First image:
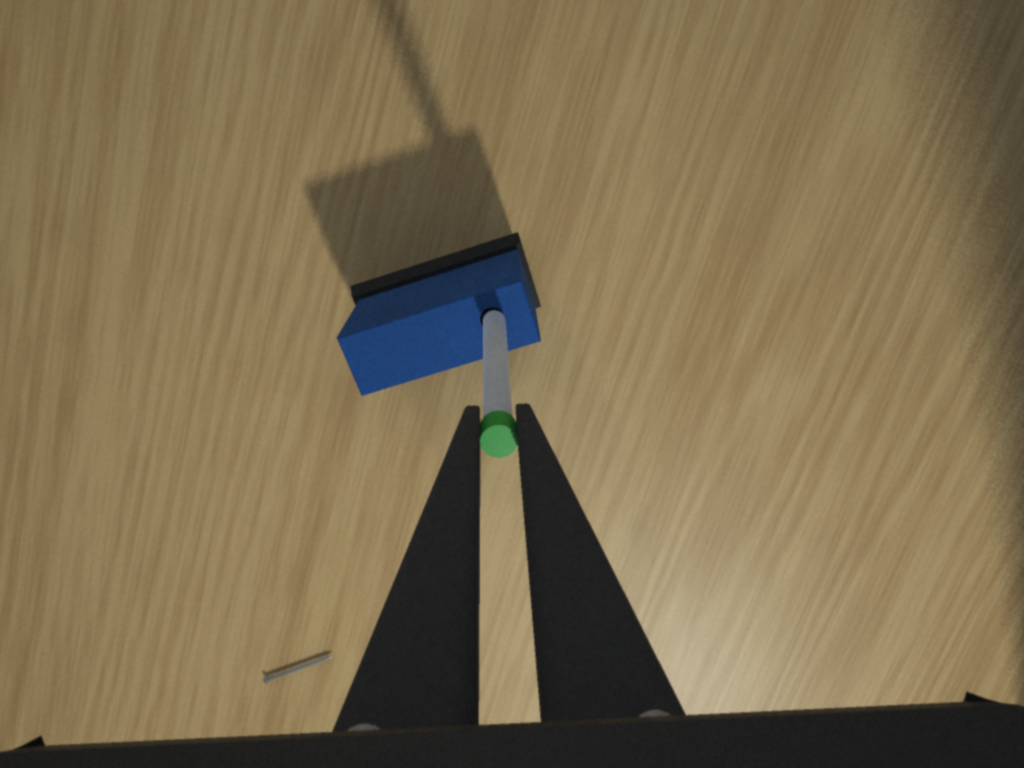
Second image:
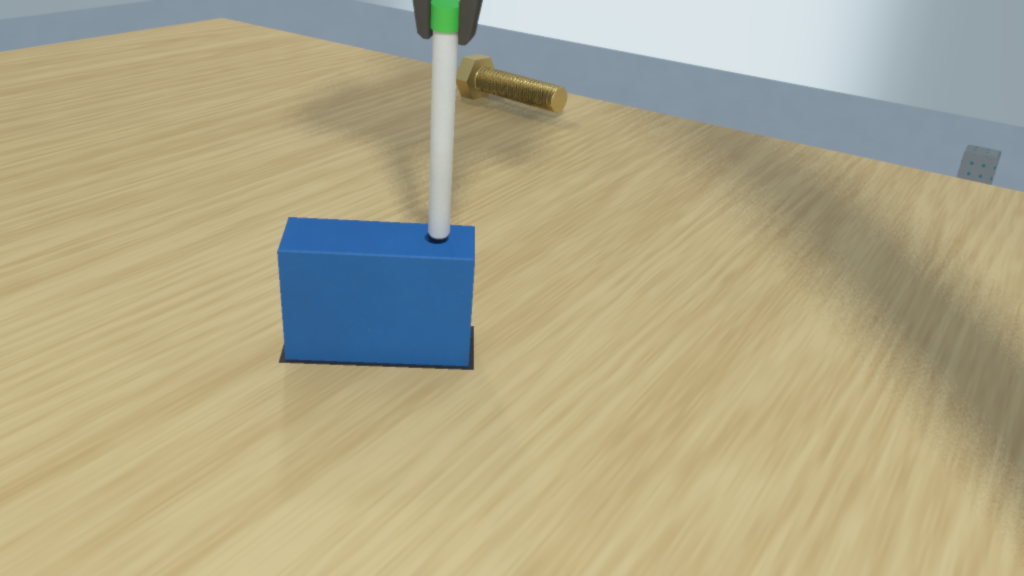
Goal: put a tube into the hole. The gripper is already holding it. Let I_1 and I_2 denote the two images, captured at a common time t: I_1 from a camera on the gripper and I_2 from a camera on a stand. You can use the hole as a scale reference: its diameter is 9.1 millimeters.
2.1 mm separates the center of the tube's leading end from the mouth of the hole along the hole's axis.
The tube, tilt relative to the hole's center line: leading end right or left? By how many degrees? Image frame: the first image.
1° left

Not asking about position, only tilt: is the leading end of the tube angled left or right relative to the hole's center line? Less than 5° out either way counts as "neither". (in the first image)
neither

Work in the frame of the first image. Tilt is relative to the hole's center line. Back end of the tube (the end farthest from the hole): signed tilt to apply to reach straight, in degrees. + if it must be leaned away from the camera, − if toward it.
-3°
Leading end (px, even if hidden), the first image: [494, 320]
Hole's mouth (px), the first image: [492, 319]
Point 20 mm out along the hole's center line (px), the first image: [492, 336]
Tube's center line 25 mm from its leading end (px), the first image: [495, 346]
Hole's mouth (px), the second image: [436, 237]
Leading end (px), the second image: [438, 233]
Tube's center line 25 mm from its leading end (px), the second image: [440, 175]
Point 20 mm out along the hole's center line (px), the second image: [438, 190]
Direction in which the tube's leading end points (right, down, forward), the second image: [-0.07, 0.79, 0.61]
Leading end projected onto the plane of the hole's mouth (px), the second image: [438, 237]
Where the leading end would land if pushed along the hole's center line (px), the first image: [494, 318]
